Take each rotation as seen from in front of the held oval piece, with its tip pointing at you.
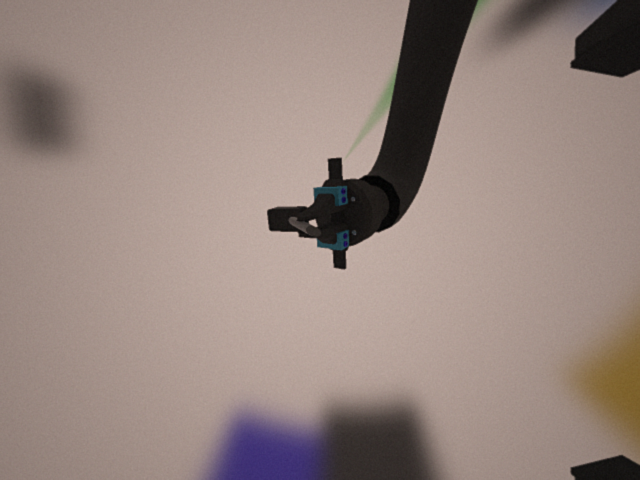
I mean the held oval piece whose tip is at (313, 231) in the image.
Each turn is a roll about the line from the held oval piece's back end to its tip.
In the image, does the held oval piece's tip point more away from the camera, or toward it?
Toward

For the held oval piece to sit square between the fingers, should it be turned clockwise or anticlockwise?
Anticlockwise
